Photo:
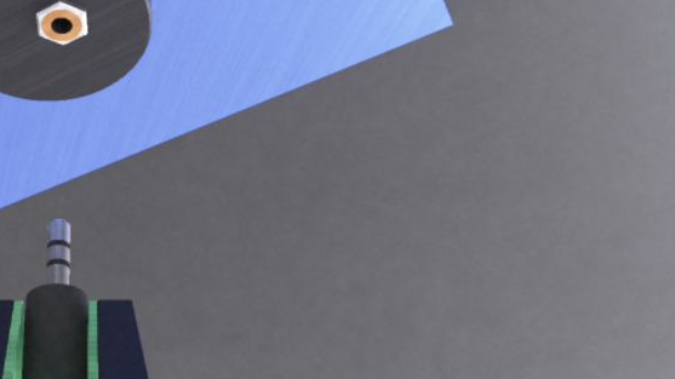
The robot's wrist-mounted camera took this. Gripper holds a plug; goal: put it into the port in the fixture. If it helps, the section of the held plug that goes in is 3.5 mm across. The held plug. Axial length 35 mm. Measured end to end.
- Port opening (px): (61, 25)
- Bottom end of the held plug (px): (59, 223)
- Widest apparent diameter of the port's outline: 22 px
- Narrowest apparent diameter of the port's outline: 17 px
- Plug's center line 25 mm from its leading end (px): (55, 366)
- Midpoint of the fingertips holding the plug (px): (56, 327)
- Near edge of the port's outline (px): (61, 17)
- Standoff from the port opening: 33.4 mm
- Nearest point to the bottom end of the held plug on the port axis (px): (57, 180)
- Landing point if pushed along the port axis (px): (63, 72)
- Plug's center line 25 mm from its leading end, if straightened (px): (55, 366)

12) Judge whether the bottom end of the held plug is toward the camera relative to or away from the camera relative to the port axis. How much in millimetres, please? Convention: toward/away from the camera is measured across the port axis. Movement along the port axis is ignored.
Away, 11.0 mm

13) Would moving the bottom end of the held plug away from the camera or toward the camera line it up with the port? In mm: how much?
Toward, 11.0 mm

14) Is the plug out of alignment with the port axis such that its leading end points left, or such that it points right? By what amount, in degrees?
0°

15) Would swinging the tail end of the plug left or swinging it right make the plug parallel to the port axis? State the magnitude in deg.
0°

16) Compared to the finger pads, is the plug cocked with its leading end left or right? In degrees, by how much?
0°
